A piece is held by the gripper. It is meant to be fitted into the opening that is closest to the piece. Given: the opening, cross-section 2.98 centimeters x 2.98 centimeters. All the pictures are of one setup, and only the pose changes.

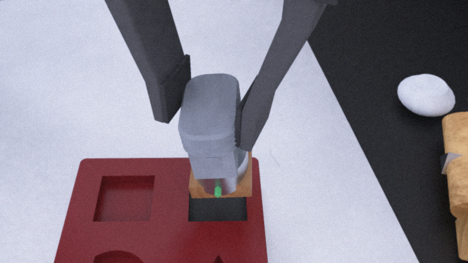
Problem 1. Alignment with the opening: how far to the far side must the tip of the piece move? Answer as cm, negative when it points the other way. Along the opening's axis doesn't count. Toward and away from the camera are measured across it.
0.0
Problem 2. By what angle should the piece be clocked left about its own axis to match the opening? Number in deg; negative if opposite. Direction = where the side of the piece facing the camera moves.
-4
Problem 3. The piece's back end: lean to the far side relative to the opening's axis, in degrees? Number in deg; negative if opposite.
0
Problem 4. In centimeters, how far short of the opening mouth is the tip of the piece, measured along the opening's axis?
1.9 cm

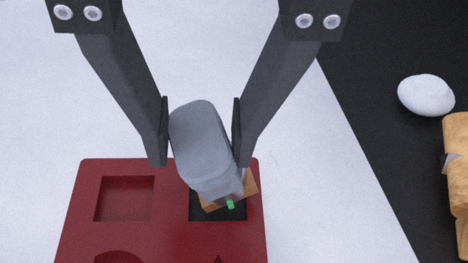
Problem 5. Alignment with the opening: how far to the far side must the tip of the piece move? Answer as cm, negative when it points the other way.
-0.6
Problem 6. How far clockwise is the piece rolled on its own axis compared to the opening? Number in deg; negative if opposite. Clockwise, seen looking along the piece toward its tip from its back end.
-15
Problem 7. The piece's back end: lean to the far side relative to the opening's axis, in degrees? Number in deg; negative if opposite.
-15
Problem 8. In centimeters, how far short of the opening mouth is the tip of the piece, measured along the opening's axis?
0.7 cm

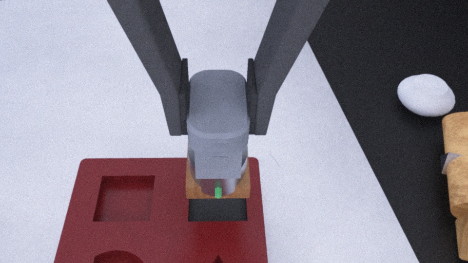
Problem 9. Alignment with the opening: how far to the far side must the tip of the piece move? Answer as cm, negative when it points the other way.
0.5
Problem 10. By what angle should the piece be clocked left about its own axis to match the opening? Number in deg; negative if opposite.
0
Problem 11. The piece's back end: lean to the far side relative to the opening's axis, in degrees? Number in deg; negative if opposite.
0
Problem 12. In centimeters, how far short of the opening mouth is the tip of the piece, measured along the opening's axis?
2.5 cm

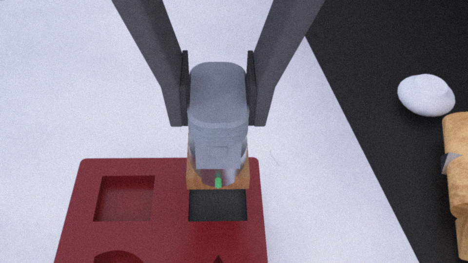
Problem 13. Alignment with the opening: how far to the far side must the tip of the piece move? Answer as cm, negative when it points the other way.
0.0
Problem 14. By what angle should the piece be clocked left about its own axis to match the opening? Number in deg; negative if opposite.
0
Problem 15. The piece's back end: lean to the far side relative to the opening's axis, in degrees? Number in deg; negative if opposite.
0
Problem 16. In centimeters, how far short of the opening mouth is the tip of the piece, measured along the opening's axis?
2.6 cm

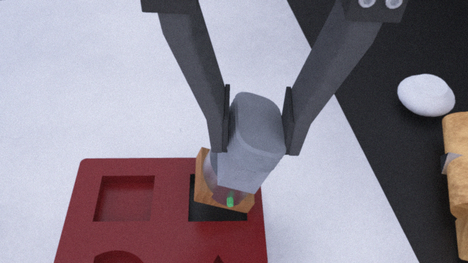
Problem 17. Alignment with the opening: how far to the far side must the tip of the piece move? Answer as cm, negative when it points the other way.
-0.2
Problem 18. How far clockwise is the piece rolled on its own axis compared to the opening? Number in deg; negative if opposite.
1
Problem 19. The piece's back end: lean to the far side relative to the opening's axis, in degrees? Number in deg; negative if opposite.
3
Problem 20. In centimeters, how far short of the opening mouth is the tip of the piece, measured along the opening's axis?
0.7 cm

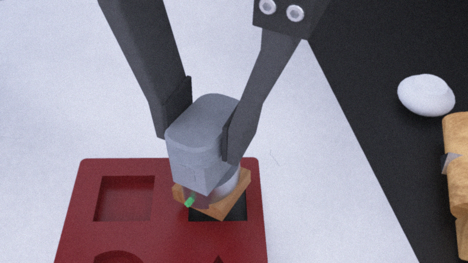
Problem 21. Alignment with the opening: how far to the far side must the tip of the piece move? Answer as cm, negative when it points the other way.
0.2
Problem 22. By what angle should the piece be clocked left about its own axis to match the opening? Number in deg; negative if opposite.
-32
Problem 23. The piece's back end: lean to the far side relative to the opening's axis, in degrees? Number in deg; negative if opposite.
6
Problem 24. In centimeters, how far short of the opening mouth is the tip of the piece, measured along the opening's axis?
0.7 cm
